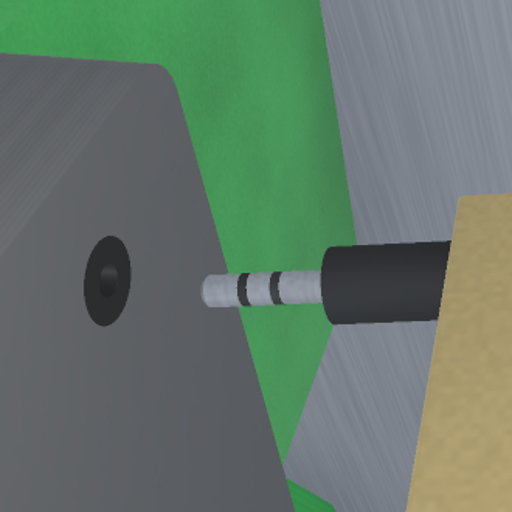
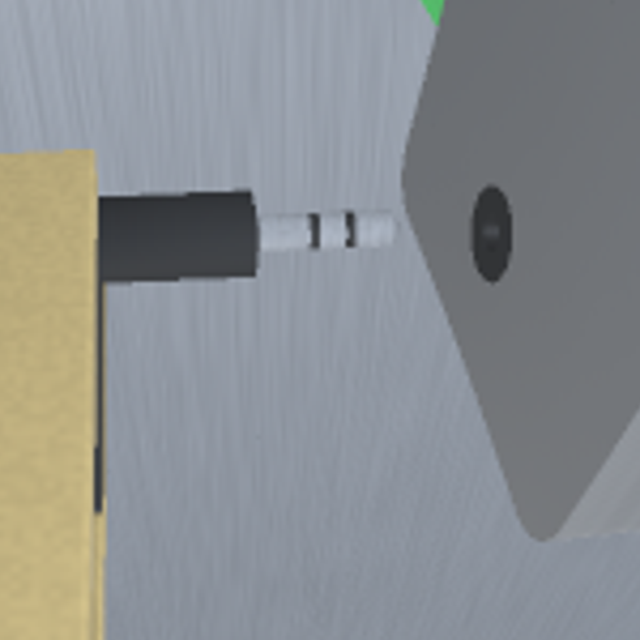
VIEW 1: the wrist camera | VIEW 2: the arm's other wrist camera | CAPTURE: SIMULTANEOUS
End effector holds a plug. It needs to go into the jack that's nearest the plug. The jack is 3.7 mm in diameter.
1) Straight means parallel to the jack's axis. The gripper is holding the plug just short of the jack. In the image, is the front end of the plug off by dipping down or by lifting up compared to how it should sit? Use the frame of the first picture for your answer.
down
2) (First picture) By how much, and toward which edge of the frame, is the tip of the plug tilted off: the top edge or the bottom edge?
7° toward the bottom edge
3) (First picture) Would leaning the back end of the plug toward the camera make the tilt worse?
Yes
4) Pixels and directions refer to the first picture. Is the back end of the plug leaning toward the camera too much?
Yes
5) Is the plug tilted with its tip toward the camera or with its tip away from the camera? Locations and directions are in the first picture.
It's tilted 2° with its tip away from the camera.
